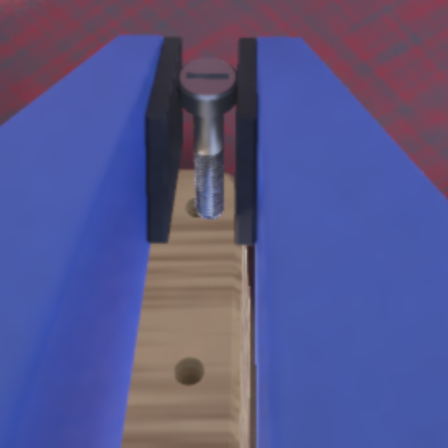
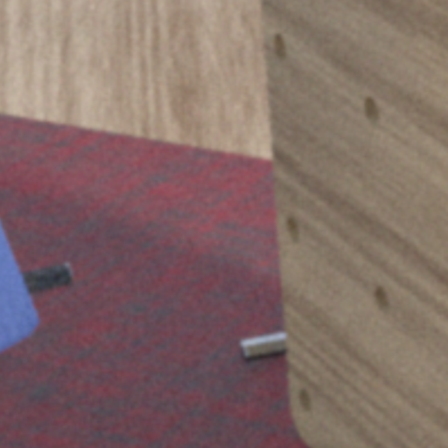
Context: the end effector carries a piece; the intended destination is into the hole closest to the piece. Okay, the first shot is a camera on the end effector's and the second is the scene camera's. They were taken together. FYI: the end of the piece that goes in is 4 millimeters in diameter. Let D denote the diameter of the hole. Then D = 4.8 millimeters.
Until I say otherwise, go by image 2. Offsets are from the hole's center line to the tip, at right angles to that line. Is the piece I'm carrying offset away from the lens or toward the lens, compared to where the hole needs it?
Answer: It's offset away from the lens.

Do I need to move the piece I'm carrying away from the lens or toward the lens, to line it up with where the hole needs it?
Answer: I need to move it toward the lens.

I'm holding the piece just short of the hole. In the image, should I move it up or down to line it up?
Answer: down

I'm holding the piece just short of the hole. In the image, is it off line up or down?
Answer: up

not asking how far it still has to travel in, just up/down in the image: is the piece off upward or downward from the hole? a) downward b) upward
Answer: b
